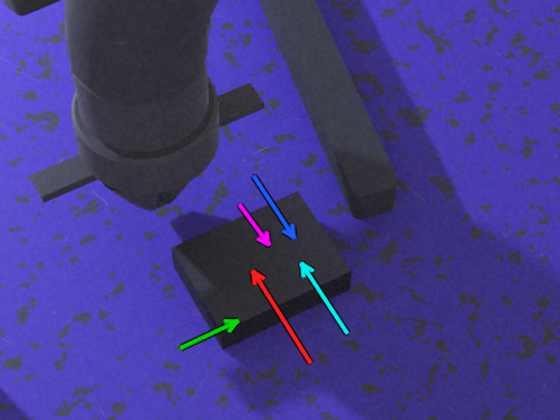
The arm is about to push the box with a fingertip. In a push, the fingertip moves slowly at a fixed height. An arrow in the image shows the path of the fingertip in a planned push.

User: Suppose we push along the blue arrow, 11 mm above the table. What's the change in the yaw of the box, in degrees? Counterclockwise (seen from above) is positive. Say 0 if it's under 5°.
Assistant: -24
